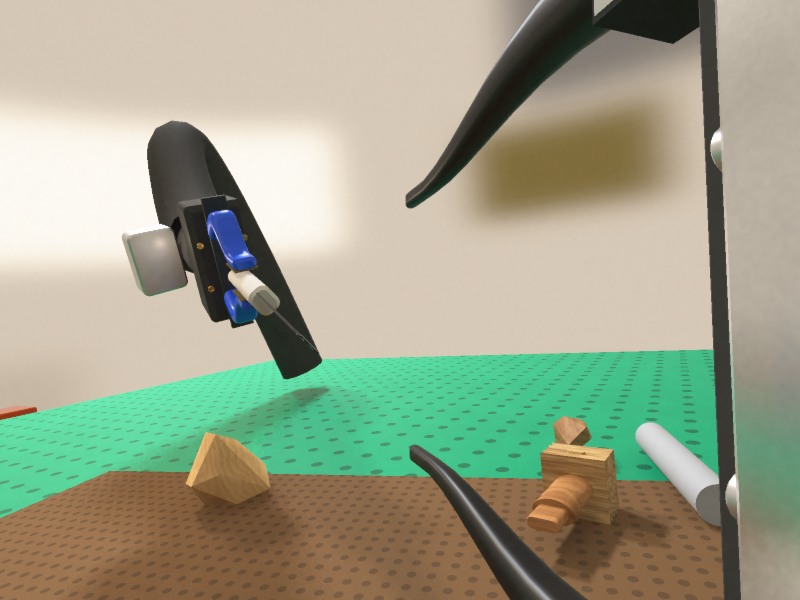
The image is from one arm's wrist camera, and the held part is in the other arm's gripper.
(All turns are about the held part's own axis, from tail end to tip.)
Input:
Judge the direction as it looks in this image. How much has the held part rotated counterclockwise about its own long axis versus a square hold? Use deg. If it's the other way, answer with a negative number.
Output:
32
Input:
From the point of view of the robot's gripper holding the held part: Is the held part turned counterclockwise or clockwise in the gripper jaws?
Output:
Clockwise
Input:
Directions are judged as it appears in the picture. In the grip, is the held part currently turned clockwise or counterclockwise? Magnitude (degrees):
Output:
32° counterclockwise
